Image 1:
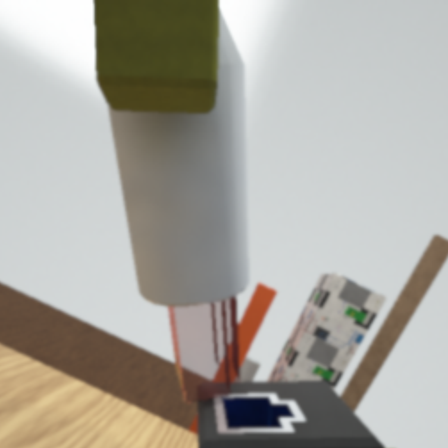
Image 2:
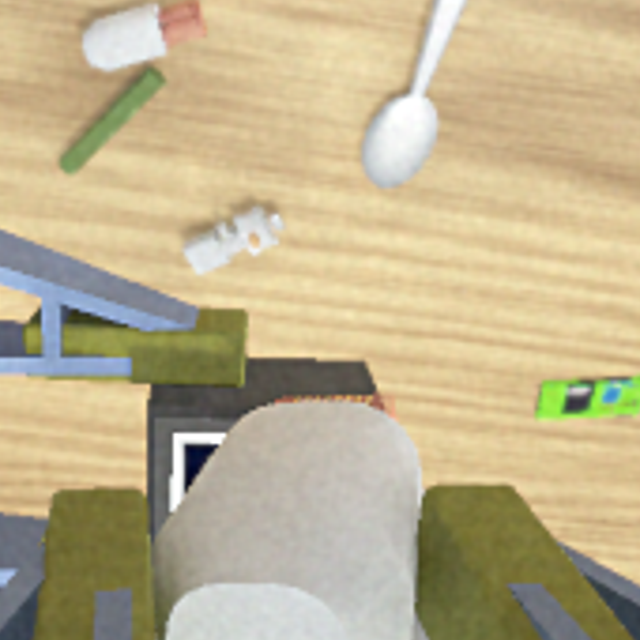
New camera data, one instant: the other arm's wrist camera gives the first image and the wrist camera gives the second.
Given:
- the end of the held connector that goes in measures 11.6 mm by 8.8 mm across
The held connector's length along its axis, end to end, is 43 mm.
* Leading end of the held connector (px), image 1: (201, 380)
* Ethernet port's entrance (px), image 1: (249, 411)
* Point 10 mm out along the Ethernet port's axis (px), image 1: (252, 338)
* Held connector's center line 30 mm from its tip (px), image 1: (179, 155)
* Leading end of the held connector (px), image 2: (336, 427)
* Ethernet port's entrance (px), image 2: (240, 475)
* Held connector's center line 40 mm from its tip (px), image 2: (266, 624)
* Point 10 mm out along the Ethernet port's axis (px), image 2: (242, 521)
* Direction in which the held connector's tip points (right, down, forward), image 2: [0.29, -0.29, 0.91]
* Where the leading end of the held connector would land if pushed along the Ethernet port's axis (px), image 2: (335, 420)
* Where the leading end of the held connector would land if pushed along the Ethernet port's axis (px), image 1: (201, 390)
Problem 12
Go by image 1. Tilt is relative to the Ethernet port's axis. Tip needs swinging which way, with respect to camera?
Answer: Toward the camera.
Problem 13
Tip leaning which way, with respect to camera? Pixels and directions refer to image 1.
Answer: Away from the camera.
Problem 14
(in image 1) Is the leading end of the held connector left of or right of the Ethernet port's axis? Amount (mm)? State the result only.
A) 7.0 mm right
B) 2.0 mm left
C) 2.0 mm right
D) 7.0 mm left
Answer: D
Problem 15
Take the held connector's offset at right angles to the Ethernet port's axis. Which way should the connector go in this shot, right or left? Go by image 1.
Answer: It should go right.
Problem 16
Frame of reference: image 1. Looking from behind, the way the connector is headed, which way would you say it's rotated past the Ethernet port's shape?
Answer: Counterclockwise.
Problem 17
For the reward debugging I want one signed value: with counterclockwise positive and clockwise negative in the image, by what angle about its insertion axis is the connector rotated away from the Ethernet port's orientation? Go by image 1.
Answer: 9°
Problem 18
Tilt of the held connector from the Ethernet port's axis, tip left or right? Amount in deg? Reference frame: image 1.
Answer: Right, 4°
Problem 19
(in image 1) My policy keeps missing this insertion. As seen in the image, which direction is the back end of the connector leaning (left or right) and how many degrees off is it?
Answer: Left, 4 degrees
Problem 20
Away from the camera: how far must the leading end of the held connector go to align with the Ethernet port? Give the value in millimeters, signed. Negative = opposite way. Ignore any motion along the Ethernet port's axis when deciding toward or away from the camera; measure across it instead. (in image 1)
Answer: -8.9
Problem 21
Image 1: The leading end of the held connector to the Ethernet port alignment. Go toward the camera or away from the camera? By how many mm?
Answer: Toward, 8.9 mm
